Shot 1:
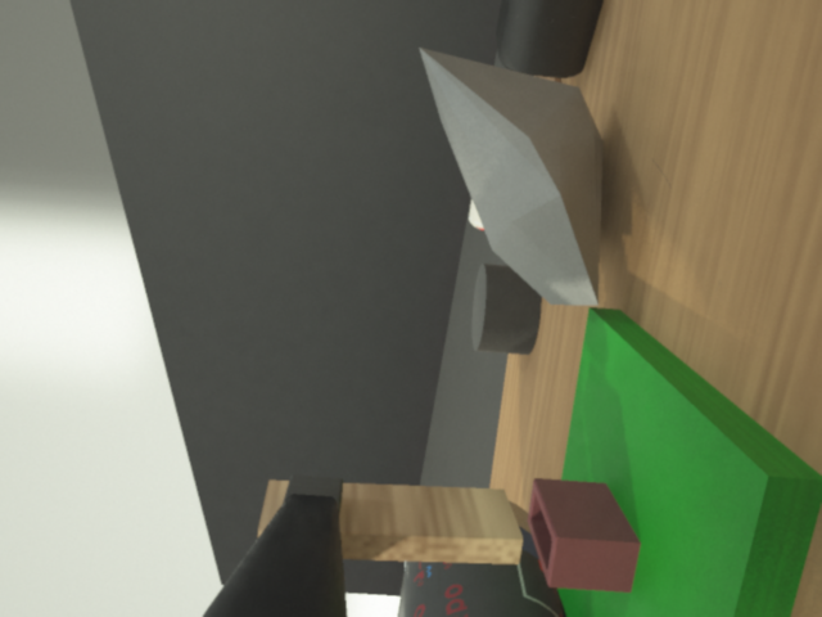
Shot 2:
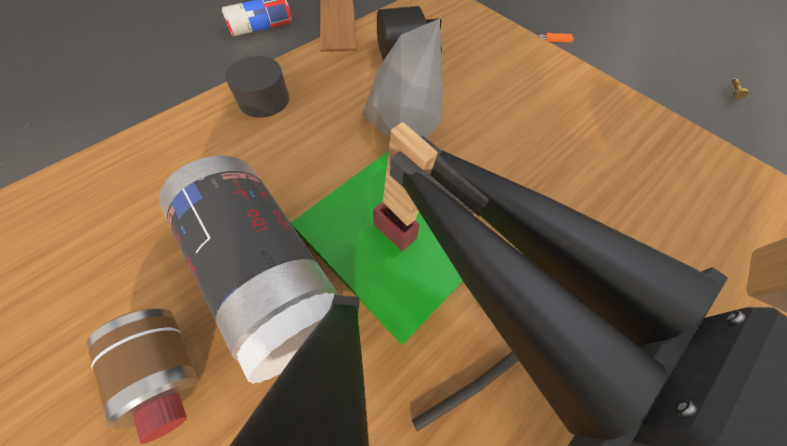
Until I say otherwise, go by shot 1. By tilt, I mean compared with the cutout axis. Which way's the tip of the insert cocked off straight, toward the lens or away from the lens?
Away

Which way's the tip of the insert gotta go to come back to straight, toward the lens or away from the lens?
Toward

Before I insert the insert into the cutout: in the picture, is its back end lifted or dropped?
Dropped

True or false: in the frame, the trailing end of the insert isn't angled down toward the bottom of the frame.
False

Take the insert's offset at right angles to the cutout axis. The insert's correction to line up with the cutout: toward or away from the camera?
Away

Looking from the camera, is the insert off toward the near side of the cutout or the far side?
Near side

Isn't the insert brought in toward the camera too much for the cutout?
Yes
